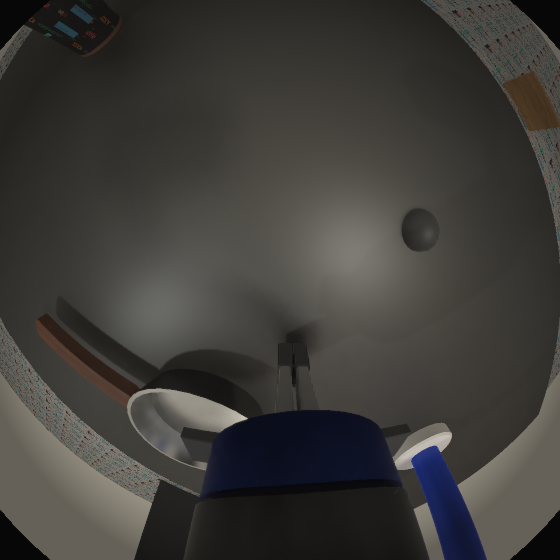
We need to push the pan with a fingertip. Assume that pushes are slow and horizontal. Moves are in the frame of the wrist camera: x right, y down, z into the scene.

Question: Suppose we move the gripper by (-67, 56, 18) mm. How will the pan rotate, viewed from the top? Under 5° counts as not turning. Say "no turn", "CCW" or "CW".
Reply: no turn

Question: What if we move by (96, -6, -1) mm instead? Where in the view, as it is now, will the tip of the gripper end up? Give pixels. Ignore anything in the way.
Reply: (416, 338)

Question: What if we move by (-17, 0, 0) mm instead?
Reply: (266, 353)

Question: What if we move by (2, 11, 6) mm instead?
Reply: (294, 365)
